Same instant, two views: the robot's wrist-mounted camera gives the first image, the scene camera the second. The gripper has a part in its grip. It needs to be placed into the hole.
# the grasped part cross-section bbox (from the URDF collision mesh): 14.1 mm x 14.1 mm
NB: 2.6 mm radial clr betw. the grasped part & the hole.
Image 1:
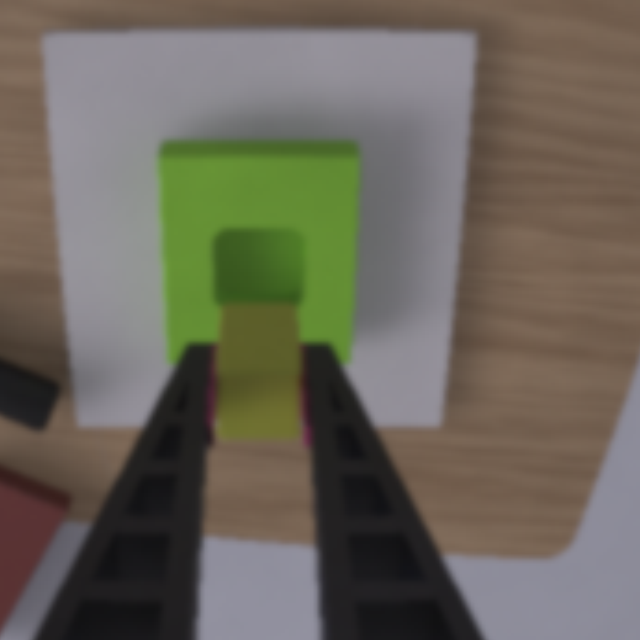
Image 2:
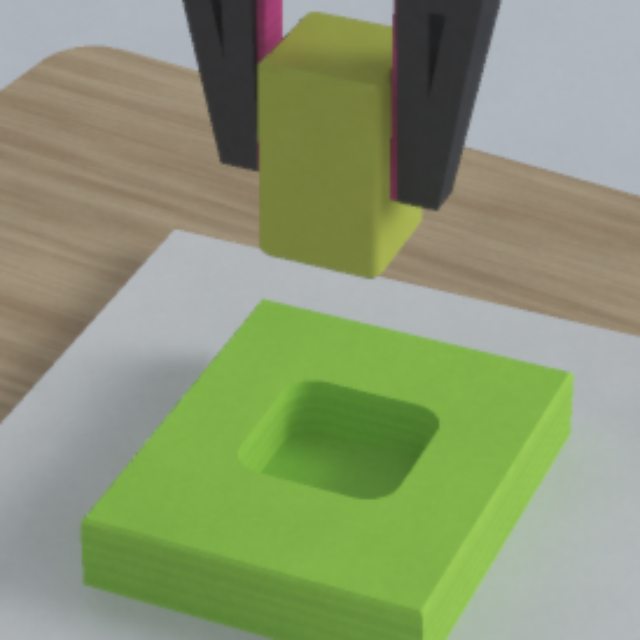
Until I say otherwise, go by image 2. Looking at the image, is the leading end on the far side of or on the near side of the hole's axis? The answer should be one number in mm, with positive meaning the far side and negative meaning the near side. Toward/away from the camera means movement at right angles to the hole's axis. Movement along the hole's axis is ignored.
0.0
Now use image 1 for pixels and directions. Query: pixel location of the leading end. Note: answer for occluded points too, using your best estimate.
[258, 335]
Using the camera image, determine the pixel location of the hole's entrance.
[258, 270]
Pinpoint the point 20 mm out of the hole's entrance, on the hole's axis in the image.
[258, 318]
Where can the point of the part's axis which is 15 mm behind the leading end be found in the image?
[258, 380]
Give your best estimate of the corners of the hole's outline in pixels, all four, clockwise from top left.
[211, 227], [306, 227], [304, 310], [212, 310]
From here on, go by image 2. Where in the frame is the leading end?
[341, 238]
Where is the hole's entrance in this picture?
[339, 438]
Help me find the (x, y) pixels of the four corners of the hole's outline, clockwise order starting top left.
[295, 374], [449, 412], [386, 506], [226, 464]
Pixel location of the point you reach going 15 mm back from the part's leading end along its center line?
[342, 117]
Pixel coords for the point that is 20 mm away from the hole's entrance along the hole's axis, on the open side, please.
[340, 288]
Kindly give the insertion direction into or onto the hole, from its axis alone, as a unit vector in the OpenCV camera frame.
[0.02, 0.86, 0.52]
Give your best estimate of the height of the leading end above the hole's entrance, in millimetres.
26.5
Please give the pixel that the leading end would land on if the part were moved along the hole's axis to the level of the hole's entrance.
[339, 438]
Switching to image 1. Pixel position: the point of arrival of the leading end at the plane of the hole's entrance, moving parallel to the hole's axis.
[258, 270]
